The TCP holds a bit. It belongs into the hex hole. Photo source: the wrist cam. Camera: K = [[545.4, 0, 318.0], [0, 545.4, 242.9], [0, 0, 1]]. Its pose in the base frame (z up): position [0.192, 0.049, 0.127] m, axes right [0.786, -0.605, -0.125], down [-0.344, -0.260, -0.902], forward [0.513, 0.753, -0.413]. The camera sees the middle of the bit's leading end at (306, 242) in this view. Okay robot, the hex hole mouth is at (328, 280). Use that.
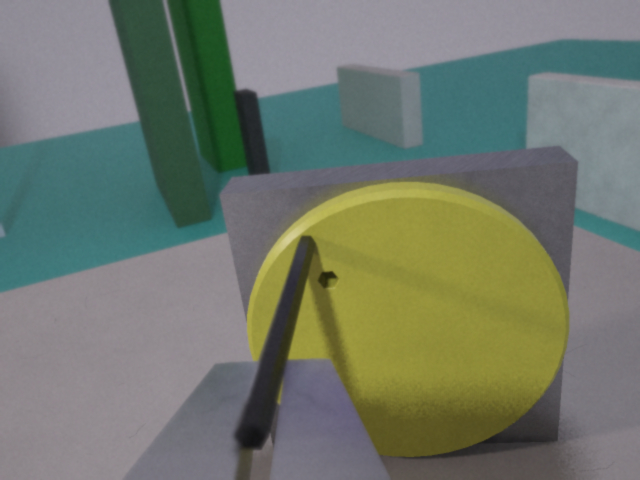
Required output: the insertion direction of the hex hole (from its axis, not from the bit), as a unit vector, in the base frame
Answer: [0.67, 0.74, 0.00]
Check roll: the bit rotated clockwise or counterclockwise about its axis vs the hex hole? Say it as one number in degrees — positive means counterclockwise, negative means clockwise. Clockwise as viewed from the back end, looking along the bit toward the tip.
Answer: -3
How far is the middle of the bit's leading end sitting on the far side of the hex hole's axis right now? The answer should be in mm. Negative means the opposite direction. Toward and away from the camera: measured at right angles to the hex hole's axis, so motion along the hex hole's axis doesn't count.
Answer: -9.2
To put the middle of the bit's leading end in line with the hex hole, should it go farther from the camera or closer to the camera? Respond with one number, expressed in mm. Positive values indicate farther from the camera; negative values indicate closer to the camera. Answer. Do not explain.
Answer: 9.2
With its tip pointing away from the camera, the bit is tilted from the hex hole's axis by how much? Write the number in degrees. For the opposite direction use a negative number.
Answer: 5
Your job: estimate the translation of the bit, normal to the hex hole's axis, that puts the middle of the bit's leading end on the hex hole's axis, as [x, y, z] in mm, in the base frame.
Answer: [2.9, -2.7, -10.8]
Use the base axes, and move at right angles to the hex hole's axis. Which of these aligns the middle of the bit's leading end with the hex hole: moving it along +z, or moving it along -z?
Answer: -z
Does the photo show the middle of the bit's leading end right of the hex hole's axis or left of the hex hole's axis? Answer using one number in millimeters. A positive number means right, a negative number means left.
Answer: -6.9
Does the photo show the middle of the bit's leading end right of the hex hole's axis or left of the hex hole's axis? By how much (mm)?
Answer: 6.9 mm left
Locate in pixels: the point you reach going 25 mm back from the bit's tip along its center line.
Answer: (294, 286)
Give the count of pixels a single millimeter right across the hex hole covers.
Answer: 4.0
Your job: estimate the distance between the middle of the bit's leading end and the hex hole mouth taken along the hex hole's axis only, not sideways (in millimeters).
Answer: 0.3
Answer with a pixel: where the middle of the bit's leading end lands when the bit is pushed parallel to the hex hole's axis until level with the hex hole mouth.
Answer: (306, 242)
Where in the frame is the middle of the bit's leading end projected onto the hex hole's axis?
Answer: (328, 280)
